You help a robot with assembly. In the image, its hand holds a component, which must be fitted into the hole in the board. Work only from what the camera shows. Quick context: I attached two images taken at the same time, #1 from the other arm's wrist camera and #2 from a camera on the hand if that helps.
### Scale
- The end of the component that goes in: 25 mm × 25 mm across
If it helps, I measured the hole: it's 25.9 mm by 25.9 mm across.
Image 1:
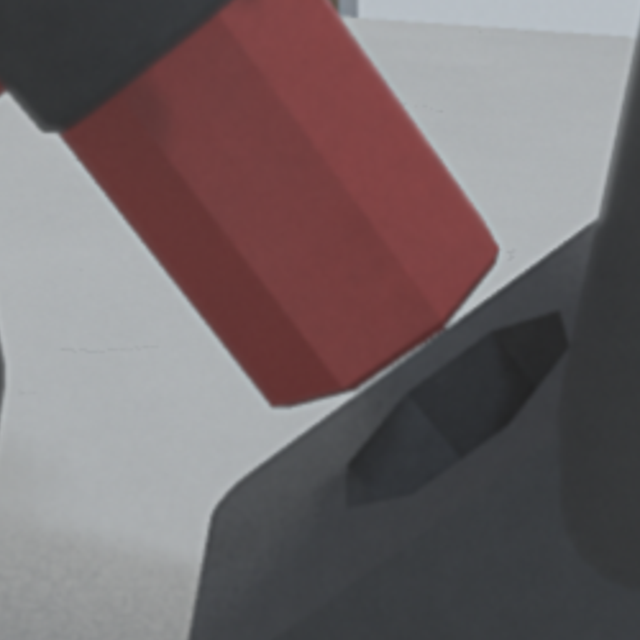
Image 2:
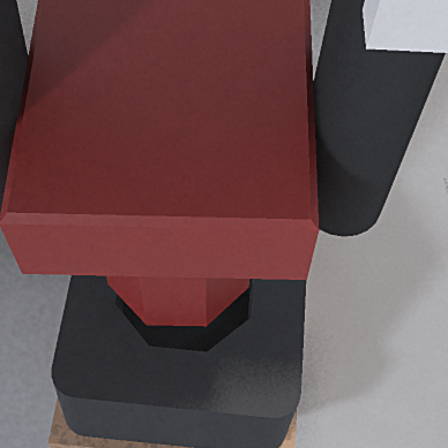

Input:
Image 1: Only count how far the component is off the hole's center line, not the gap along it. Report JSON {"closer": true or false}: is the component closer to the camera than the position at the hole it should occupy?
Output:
{"closer": true}

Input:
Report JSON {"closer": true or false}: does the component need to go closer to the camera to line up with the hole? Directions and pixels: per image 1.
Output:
{"closer": false}

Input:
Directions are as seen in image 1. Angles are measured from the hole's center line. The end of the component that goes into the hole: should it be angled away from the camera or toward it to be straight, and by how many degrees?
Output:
Toward the camera, 2°

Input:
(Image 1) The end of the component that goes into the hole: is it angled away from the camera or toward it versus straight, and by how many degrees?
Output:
Away from the camera, 2°

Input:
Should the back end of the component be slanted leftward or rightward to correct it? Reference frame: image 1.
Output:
It should be slanted leftward.

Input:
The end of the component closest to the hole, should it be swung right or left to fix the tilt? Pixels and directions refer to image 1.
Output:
It should be swung right.

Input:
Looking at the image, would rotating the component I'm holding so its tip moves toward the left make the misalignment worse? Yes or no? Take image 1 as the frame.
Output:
Yes
